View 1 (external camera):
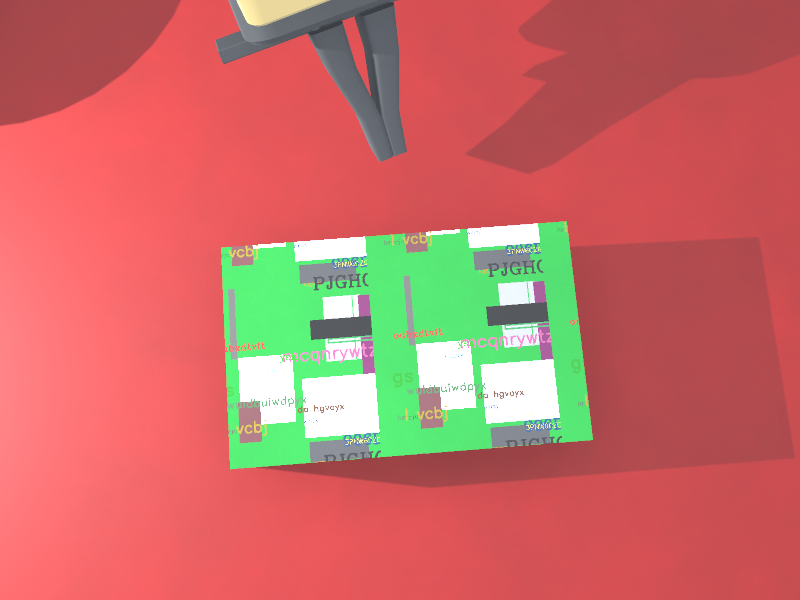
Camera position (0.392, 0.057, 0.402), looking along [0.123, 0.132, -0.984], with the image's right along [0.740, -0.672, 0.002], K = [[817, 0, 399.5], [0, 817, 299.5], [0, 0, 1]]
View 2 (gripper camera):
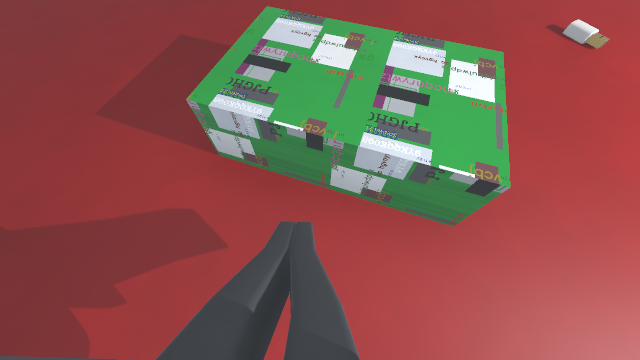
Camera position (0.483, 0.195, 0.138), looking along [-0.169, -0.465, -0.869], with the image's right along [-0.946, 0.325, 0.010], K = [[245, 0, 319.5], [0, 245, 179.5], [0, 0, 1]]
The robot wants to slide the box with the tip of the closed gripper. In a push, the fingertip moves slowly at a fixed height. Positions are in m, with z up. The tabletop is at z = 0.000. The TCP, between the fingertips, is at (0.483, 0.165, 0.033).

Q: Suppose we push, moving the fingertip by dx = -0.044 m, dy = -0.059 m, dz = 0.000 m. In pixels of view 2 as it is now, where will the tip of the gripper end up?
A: (340, 120)

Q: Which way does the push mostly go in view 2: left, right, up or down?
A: up

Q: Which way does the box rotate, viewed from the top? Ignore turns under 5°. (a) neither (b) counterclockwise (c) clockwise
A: a
